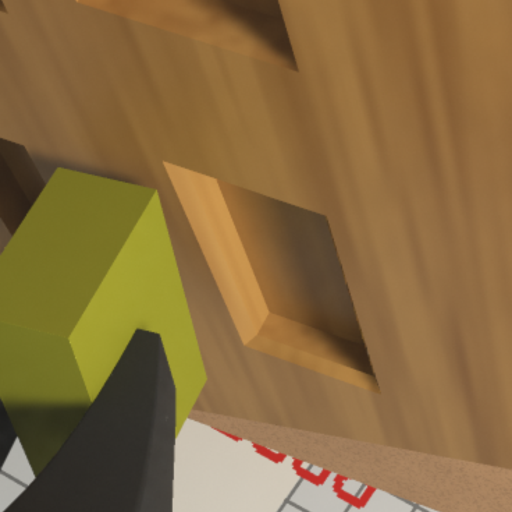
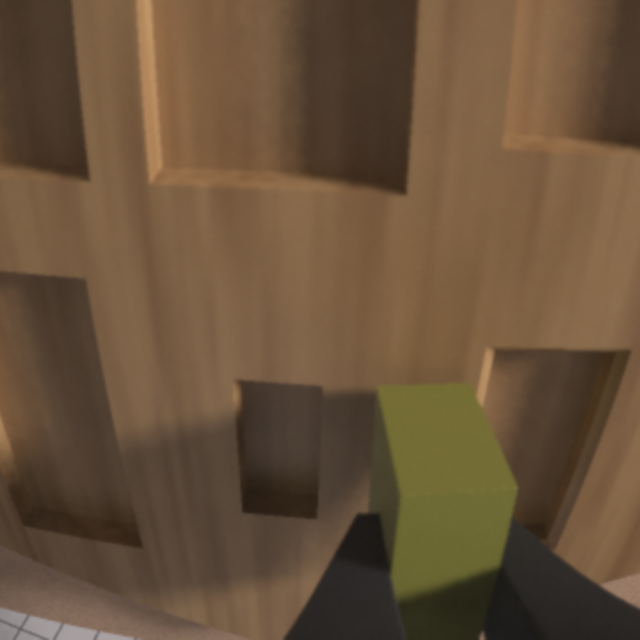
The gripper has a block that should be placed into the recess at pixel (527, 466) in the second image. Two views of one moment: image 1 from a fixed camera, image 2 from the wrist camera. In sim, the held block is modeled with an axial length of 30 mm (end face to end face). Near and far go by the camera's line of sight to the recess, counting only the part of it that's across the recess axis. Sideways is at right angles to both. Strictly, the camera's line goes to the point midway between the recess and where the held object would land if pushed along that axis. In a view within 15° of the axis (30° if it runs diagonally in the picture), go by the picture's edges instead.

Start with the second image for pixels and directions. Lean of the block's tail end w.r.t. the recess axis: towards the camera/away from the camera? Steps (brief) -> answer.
Leading end at (412,492)
20 mm back along its center line: (429,566)
If it were straight, that would be at (414,579)
The difference has a component of 9.2 px towards the camera
At about 3.21 px/mm, that's 9.2 / 3.21 = 2.9 mm
Its tail end leans asin(2.9 / 20) = 8° that way, so its leading end points away from the camera
Answer: Towards
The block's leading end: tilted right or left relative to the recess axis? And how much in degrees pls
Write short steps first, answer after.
Leading end at (412,492)
20 mm back along its center line: (429,566)
If it were straight, that would be at (414,579)
The difference has a component of 17.3 px right
At about 5.97 px/mm, that's 17.3 / 5.97 = 2.9 mm
Its tail end leans asin(2.9 / 20) = 8° that way, so its leading end points left
Answer: 8° left
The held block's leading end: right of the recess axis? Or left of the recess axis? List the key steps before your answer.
Leading end at (412,492), recess at (527,466)
Gap along the axis ≈ 6.6 mm
Pushed straight in, it lands at (411,467)
Its miss has a component of 115.6 px left
Scale that way ≈ 5.06 px/mm
Offset = 115.6 / 5.06 = 22.8 mm
Answer: Left
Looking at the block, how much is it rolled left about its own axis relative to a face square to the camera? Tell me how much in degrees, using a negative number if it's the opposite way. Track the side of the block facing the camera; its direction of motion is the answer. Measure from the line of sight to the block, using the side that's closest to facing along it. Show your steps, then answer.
Across its leading end, its midline runs from (369,494) to (454,490)
Square to the camera, that would run from (369,503) to (454,481)
So it's rolled about 15° right
Answer: -15
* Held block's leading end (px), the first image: (137,279)
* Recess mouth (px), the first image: (281,287)
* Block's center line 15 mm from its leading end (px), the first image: (96,349)
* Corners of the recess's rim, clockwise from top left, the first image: (177,172), (316,219), (369,386), (251,344)
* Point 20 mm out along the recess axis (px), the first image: (223,391)
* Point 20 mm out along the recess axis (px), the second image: (543,545)
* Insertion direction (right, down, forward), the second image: [0.11, -0.44, 0.89]
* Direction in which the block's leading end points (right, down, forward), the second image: [0.00, -0.28, 0.96]
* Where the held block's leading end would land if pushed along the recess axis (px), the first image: (156,247)
